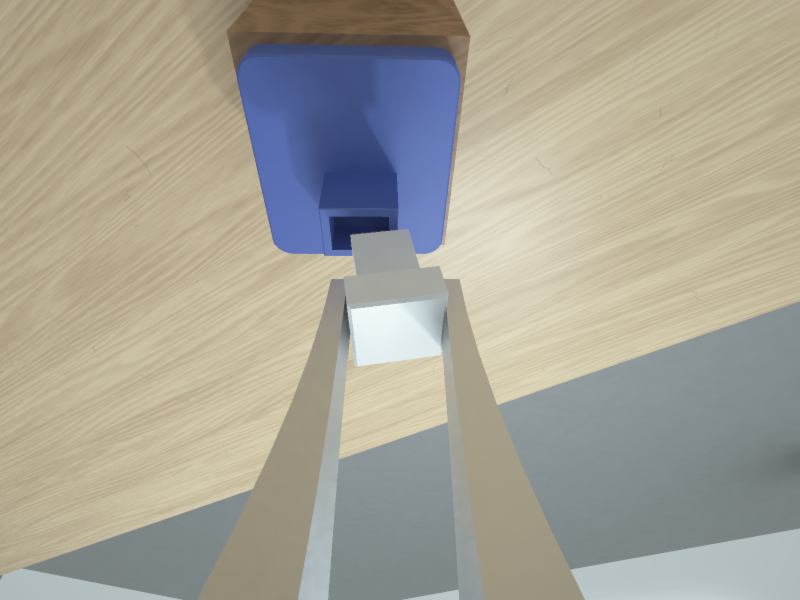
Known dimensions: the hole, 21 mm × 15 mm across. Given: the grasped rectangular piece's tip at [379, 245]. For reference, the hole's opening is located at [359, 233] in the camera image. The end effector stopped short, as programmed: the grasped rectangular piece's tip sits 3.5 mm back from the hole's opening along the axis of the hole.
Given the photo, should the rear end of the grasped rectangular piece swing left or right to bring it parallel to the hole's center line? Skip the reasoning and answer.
left
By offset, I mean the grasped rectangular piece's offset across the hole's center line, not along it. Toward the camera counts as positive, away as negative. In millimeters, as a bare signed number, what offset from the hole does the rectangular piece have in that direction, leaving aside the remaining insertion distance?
-2.2
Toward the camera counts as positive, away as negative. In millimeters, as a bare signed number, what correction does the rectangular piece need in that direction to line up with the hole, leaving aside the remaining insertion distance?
2.2
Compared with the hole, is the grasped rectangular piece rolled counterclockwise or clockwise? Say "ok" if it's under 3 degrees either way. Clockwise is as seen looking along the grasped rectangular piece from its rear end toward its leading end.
ok
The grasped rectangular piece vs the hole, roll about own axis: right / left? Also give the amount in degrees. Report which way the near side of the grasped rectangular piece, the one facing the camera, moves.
left, 1 degree
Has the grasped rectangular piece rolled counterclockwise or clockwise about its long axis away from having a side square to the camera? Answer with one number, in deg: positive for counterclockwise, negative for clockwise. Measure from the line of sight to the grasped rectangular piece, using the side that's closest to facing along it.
-8
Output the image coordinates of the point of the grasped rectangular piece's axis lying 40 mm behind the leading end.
[398, 329]
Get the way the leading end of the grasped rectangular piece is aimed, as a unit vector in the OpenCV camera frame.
[-0.17, -0.71, 0.68]
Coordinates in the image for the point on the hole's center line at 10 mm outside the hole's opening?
[358, 251]
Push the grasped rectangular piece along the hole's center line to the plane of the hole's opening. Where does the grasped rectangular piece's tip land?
[379, 239]
